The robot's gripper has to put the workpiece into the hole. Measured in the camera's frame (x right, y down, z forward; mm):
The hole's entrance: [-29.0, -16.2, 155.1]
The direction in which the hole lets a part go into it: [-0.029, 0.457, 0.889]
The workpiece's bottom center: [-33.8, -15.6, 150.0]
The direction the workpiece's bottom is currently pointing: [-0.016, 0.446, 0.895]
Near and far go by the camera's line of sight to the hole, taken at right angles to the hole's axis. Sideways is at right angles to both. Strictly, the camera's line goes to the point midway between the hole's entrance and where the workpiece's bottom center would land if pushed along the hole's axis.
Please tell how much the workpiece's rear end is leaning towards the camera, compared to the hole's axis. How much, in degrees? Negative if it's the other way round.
0.4
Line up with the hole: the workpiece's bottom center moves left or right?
Right
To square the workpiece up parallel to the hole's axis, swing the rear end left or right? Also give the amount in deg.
0.9° right
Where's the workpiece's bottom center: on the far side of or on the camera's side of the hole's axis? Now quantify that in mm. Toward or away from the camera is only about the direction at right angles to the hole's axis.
1 mm to the camera's side
